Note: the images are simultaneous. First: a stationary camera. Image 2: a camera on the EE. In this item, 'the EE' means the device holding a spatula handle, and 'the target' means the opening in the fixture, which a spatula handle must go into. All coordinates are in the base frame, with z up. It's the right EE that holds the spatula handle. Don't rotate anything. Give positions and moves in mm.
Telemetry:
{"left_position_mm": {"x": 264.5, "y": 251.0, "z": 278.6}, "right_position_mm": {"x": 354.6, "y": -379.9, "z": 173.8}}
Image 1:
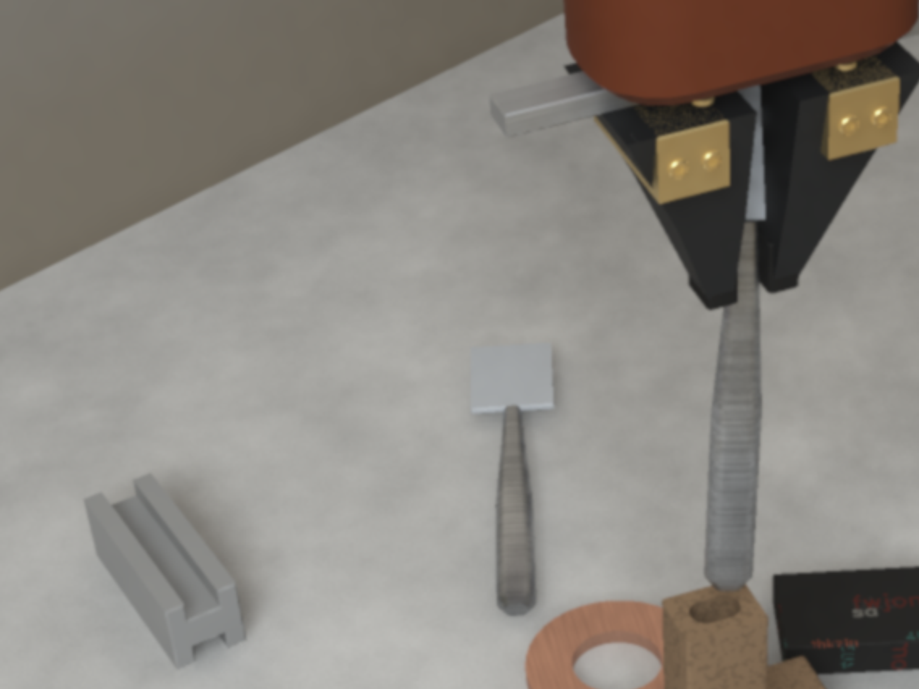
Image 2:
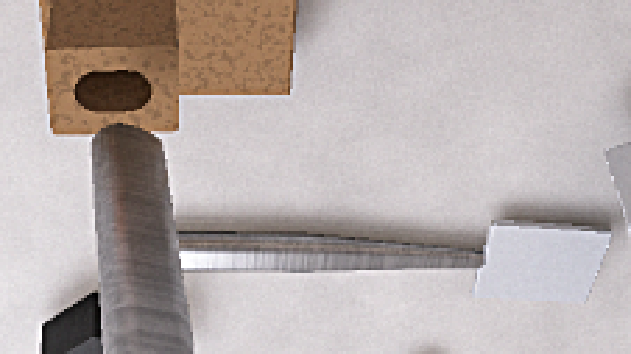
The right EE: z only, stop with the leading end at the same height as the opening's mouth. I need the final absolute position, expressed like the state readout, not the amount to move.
{"x": 354.6, "y": -379.9, "z": 163.5}
